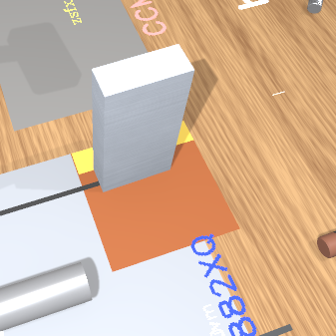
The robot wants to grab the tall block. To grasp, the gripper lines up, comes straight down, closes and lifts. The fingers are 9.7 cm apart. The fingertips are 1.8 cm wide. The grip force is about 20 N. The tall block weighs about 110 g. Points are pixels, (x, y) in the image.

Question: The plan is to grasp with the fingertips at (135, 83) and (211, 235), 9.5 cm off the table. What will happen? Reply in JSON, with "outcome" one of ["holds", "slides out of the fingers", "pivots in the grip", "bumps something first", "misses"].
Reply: {"outcome": "bumps something first"}
